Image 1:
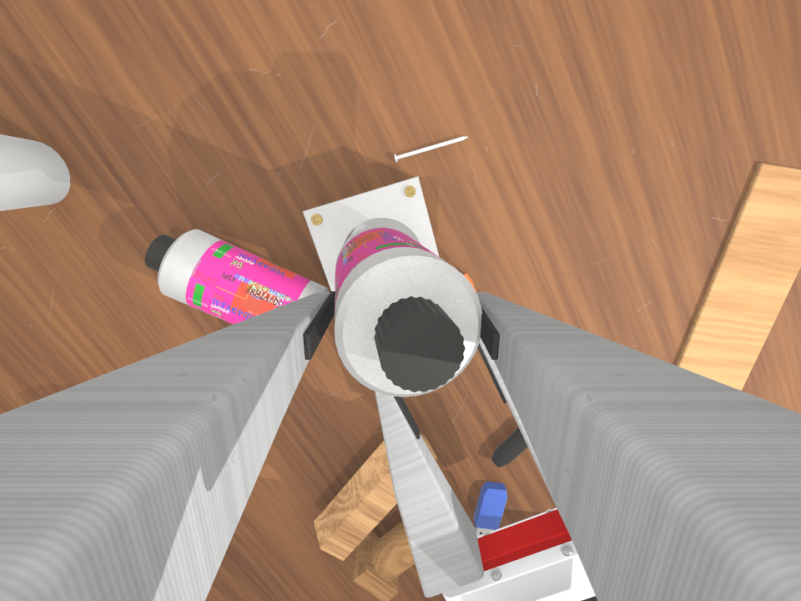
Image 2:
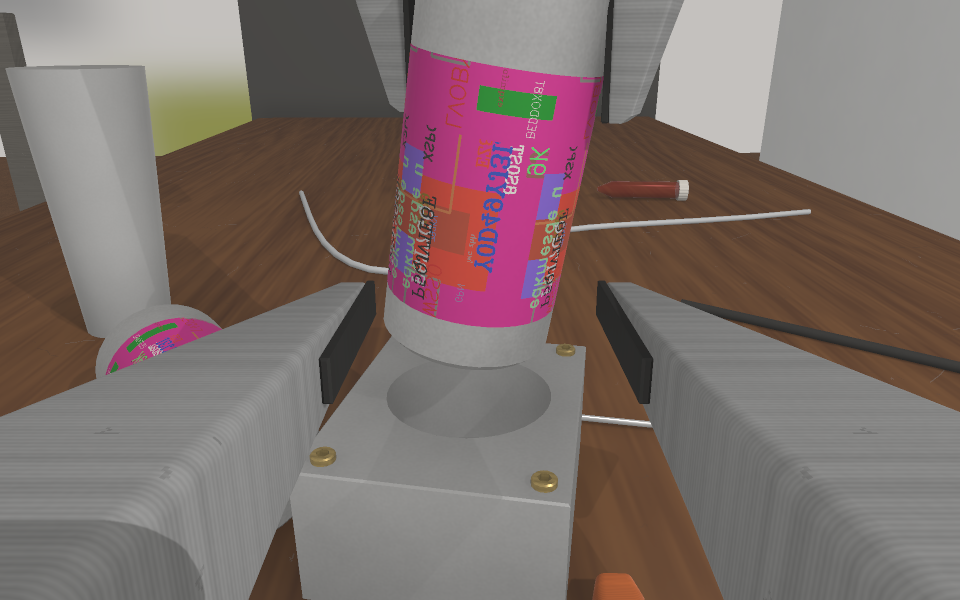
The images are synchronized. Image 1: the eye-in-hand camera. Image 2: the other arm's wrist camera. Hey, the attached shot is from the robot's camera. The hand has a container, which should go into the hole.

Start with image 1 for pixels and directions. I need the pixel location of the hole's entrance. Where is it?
(382, 259)

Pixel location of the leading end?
(379, 268)

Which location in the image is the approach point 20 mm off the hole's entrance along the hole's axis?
(380, 268)

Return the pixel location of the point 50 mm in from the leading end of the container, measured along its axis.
(395, 301)

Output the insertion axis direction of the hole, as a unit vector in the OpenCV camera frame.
[0.00, -0.30, 0.95]

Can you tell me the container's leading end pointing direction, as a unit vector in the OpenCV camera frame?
[-0.17, -0.29, 0.94]

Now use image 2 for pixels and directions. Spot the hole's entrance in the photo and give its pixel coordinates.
(469, 392)

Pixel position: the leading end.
(464, 331)

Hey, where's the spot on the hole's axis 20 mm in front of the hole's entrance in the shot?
(468, 318)

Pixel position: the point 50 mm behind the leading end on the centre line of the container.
(498, 120)

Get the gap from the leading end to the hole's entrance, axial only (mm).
17 mm

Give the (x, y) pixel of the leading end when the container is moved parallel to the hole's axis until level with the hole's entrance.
(465, 393)

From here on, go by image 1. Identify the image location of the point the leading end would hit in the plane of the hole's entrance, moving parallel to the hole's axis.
(381, 261)

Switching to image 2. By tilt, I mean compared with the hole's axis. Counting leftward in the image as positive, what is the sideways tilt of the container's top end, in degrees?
-9°

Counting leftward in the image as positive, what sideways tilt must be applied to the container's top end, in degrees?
9°

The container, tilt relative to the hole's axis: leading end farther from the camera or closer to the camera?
Farther

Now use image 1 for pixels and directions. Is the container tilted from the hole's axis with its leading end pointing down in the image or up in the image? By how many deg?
0°

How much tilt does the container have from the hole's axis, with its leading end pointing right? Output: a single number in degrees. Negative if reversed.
-10

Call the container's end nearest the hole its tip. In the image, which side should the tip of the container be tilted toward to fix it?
Right
